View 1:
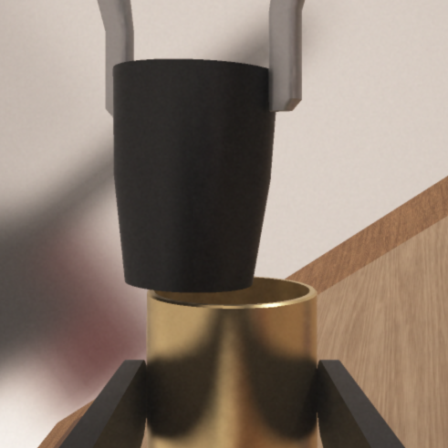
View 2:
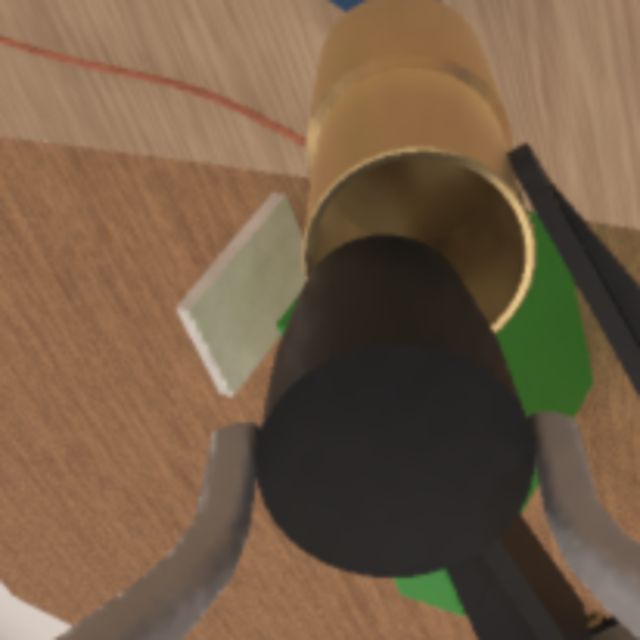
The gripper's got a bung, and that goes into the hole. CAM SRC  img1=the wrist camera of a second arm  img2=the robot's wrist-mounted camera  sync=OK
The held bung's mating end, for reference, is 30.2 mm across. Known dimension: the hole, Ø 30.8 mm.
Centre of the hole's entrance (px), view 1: [232, 289]
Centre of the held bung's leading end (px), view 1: [188, 281]
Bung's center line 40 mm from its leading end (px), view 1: [196, 75]
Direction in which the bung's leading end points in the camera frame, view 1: [-0.03, 1.00, -0.02]
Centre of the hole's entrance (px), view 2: [419, 259]
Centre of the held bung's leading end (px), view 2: [383, 313]
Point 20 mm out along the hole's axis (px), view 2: [425, 324]
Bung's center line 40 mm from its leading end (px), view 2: [395, 466]
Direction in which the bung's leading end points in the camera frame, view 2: [-0.04, -0.45, 0.89]
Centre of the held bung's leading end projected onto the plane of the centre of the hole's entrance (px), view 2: [383, 306]
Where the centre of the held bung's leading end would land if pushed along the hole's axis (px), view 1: [188, 292]
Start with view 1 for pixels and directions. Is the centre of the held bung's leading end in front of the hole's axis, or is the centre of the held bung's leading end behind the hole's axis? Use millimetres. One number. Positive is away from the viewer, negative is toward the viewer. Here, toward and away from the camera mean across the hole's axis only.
-3.6
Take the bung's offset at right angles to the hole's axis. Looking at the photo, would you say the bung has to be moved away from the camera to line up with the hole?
Yes
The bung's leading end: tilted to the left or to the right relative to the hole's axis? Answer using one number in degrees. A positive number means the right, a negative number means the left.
-1.9
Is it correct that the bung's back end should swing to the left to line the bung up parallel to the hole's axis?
Yes
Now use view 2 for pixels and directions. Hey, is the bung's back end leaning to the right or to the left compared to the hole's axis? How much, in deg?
Right, 1.5 degrees
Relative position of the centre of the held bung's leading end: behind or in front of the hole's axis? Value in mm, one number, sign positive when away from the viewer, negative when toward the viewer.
7.3
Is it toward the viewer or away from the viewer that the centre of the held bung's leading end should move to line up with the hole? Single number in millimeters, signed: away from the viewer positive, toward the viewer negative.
-7.3
